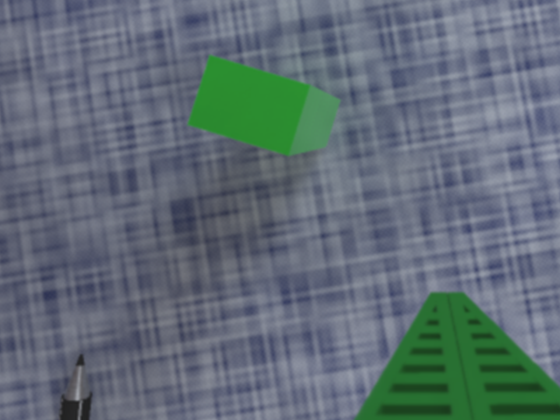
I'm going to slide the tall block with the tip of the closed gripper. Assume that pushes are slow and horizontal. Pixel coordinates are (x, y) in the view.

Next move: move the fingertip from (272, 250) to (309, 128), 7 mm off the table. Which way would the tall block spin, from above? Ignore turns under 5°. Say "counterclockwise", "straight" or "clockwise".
counterclockwise
